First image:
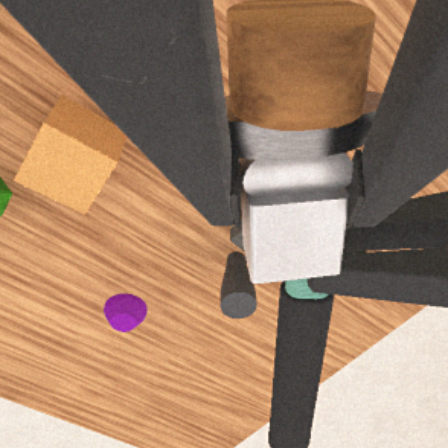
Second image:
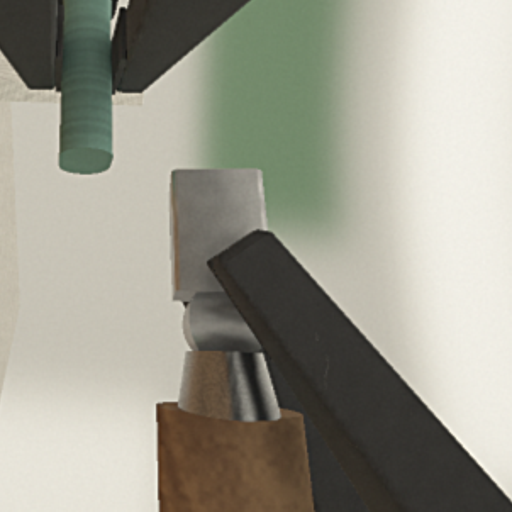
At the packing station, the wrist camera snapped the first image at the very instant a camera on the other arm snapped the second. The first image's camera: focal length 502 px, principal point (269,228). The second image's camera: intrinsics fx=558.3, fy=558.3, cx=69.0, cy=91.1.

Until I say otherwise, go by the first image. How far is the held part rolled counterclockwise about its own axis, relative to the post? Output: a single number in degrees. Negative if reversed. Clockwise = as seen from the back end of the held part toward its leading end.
10
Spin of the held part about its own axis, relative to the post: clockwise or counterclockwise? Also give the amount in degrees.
Counterclockwise, 10°
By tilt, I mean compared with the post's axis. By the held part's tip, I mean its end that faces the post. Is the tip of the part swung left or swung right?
It's swung right.
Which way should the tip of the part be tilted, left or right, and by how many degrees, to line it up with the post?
Left, 2 degrees
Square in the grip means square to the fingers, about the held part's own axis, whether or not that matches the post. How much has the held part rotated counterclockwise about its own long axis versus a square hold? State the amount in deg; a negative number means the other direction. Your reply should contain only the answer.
10
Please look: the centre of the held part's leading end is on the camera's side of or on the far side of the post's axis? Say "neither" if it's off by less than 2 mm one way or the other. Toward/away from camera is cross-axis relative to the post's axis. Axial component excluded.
Camera's side
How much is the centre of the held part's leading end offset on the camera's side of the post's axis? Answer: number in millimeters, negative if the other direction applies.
29
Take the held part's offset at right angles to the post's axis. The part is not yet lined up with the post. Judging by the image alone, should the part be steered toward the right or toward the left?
Toward the right
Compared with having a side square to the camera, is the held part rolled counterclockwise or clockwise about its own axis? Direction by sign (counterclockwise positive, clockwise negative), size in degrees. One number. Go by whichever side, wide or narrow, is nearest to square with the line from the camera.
13
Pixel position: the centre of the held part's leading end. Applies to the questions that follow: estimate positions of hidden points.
(289,257)
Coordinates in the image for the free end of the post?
(318,200)
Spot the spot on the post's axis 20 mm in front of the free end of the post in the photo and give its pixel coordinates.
(325,141)
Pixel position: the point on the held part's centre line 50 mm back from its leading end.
(298,65)
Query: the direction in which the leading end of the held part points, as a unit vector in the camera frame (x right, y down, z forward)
[-0.01, 0.80, 0.60]
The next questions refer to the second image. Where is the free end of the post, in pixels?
(85,161)
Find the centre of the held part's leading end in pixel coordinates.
(211,184)
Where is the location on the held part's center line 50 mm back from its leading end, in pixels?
(229,460)
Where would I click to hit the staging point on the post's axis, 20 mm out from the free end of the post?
(84,266)
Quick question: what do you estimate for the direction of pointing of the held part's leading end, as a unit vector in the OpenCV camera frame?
[0.04, -0.91, 0.42]
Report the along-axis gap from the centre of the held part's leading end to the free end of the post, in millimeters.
1 mm
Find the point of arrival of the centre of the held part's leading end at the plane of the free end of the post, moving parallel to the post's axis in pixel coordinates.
(210,181)
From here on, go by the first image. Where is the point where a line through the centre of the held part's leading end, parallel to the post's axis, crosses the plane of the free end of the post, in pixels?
(289,259)
